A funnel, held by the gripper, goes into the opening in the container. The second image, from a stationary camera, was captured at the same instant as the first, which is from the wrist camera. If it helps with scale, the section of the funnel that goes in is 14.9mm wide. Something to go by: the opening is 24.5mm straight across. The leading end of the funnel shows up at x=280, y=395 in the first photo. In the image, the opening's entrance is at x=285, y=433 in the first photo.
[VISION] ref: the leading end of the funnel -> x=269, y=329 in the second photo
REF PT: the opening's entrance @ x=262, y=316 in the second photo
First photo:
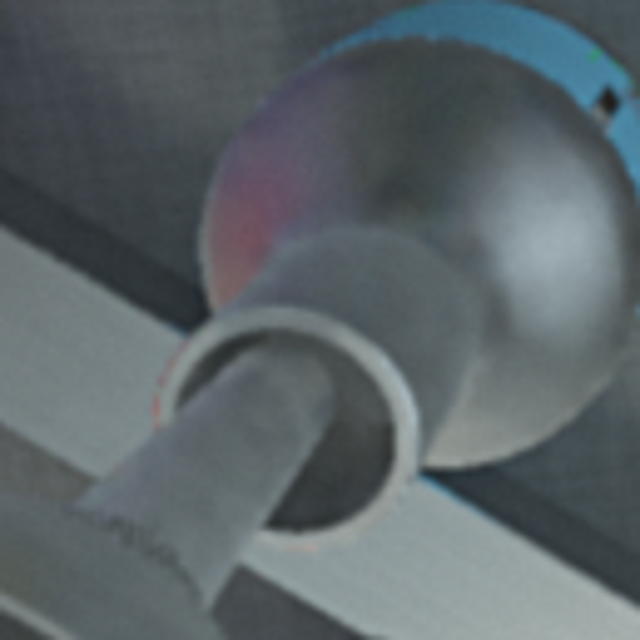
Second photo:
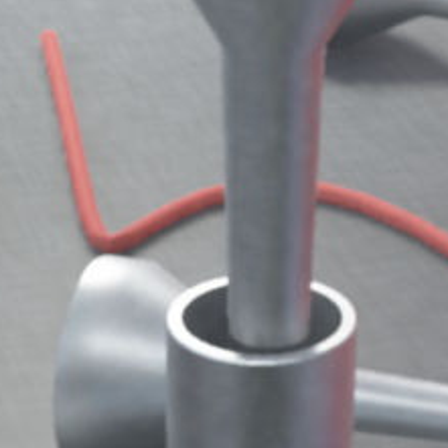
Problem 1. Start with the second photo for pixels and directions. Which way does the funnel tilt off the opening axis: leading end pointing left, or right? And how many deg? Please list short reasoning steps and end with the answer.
Leading end at x=269, y=329
30 mm back along its center line: x=271, y=143
If it were straight, that would be at x=271, y=143
The difference has a component of 0.0 px right
At about 7.0 px/mm, that's 0.0 / 7.0 = 0.0 mm
Its rear end leans asin(0.0 / 30) = 0° that way
So: 0°
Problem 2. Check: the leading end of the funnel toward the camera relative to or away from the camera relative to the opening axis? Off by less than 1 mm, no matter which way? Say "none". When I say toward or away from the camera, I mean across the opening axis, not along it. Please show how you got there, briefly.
The second photo: leading end at x=269, y=329, opening at x=262, y=316
The first photo: leading end at x=280, y=395, opening at x=285, y=433
Let g be the gap along the axis, d the offset away from the second photo's camera, and s the offset to the right in the second photo
s ≈ 1.1 mm
In the second photo it looks -1.9 mm out along the axis: 0.89 g + 0.46 d = -1.9
In the first photo it looks -2.8 mm out along the axis: 0.48 g + 0.78 d + 0.41 s = -2.8
Solving: g = 0.0 mm, d = -4.2 mm
So: toward
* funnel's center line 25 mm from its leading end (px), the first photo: x=196, y=492
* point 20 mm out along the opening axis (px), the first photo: x=222, y=511
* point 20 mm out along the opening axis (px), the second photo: x=263, y=195
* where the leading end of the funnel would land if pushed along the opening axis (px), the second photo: x=269, y=330
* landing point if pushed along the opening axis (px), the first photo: x=280, y=394
